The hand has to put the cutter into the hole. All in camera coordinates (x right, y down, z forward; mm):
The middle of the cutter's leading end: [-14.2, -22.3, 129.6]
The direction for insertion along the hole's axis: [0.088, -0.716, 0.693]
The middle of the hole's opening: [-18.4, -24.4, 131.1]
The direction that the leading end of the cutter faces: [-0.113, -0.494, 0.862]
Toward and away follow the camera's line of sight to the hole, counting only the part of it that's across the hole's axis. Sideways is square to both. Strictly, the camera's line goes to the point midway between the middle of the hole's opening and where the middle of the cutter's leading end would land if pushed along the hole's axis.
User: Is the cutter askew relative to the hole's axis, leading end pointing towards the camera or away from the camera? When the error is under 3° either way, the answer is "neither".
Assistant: Away
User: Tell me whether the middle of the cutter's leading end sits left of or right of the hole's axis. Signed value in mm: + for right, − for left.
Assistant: 4.3
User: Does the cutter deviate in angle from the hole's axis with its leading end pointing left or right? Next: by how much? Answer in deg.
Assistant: 6° left
